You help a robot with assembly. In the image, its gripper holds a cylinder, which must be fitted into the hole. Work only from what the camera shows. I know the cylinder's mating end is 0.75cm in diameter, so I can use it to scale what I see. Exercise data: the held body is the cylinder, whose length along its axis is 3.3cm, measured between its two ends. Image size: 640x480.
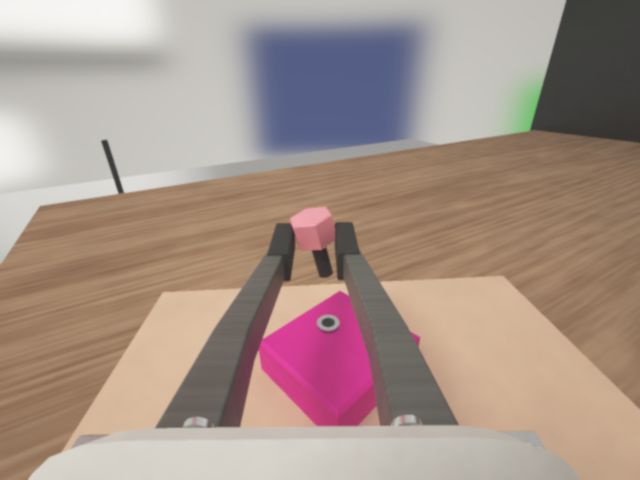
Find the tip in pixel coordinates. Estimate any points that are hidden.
(325, 273)
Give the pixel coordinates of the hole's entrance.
(328, 322)
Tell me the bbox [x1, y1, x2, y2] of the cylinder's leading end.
[318, 269, 333, 278]
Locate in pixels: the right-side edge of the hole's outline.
(335, 322)
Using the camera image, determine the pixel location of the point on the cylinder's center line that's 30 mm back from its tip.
(311, 221)
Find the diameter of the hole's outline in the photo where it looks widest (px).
14 px
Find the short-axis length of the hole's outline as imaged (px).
10 px
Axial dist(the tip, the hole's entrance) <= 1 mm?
no
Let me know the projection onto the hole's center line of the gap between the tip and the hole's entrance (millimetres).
32 mm
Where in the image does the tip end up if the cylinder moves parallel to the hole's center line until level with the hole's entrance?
(326, 322)
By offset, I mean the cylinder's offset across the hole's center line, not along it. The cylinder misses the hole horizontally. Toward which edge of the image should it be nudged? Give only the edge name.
right
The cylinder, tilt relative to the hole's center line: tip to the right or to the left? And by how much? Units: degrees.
right, 12°
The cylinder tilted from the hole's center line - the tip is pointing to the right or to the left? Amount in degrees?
right, 12°
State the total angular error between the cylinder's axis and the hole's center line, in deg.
12°
